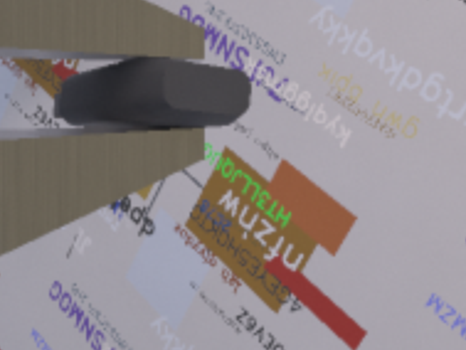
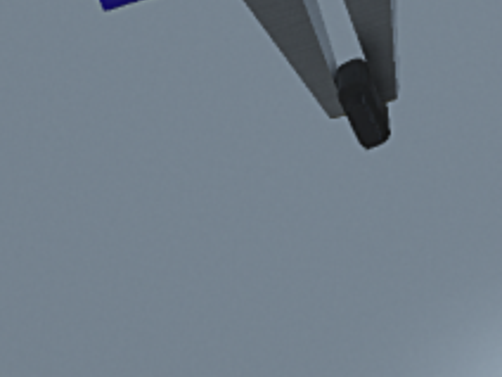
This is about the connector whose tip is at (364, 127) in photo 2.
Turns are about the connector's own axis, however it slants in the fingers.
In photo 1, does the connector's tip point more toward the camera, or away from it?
away
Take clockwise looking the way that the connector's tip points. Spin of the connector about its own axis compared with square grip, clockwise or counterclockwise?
clockwise
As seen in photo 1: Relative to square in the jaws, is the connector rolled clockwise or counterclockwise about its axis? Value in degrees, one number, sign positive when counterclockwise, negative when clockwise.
-6.4
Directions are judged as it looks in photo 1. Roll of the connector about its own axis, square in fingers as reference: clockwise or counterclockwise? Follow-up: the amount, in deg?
clockwise, 6.4°
